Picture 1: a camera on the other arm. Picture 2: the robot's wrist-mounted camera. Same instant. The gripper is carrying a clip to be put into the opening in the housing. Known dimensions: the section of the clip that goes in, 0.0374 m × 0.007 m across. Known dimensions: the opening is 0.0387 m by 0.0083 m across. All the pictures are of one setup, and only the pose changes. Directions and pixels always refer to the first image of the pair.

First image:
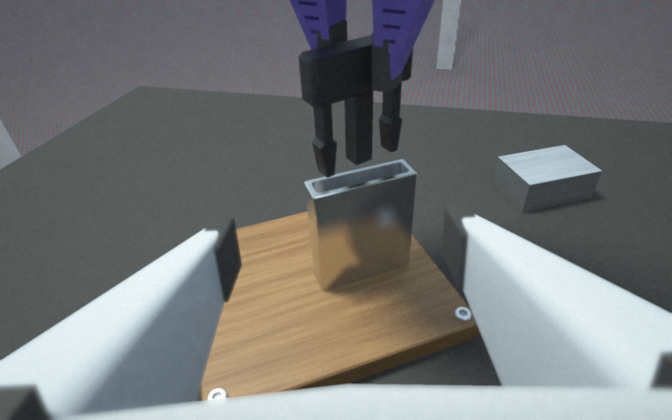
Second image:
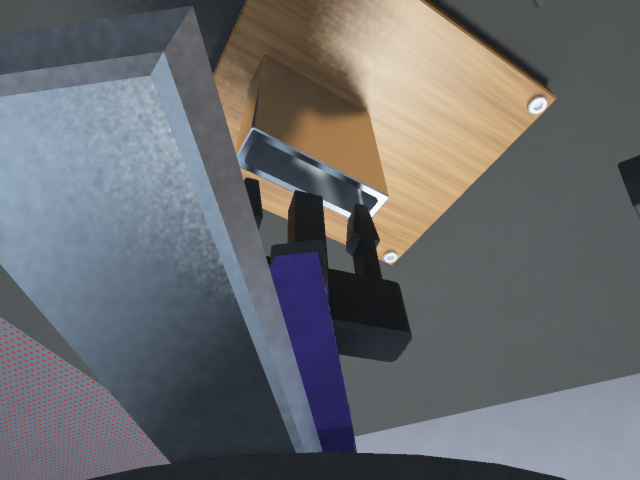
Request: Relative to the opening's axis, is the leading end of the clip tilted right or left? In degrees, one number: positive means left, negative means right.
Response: 1

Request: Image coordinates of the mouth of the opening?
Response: (360,176)

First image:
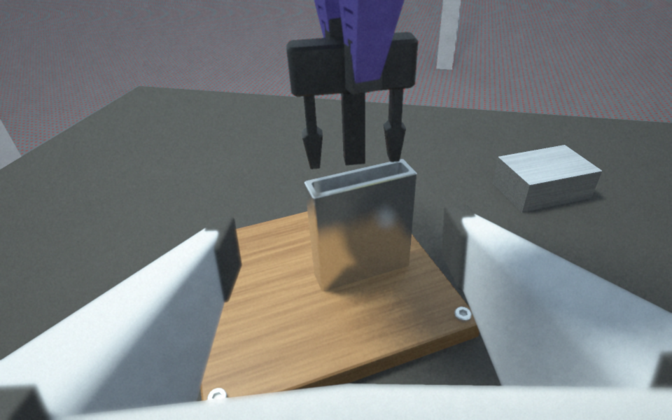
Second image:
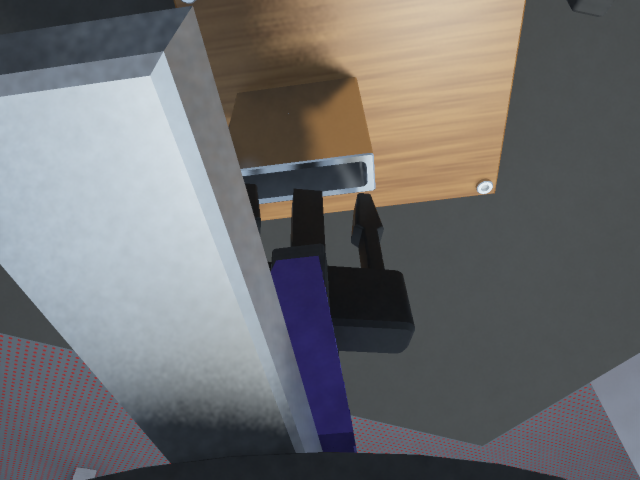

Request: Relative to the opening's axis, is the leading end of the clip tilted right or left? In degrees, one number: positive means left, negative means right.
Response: 0

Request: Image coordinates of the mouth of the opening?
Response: (360,176)

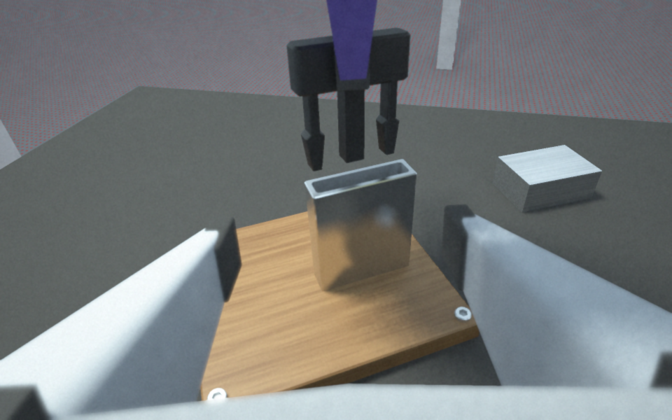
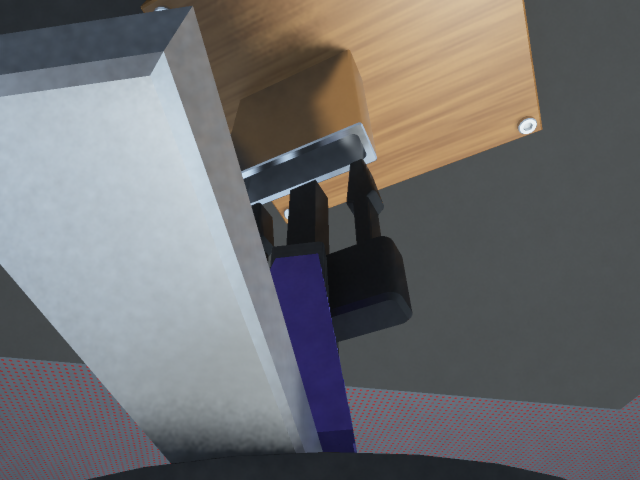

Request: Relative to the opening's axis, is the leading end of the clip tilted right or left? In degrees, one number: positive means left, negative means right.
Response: 1

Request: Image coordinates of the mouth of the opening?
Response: (360,176)

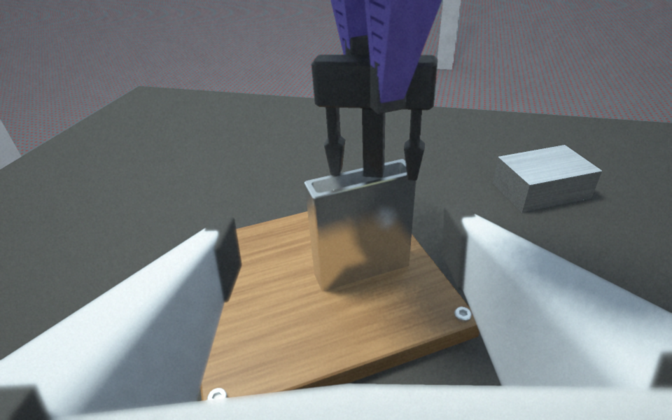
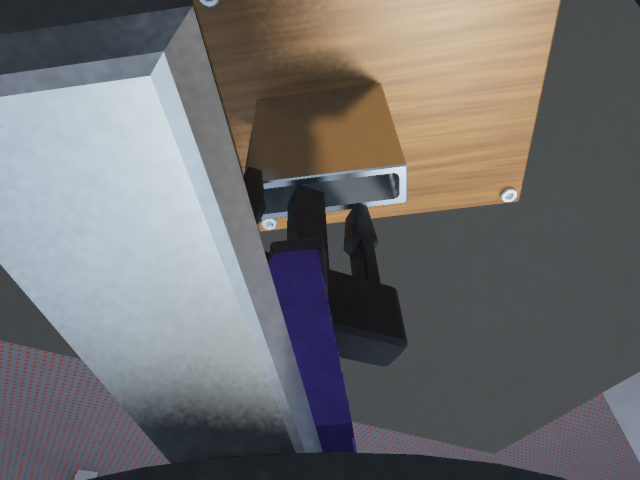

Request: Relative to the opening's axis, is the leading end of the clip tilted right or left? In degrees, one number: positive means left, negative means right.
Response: -1

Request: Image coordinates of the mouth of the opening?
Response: (360,176)
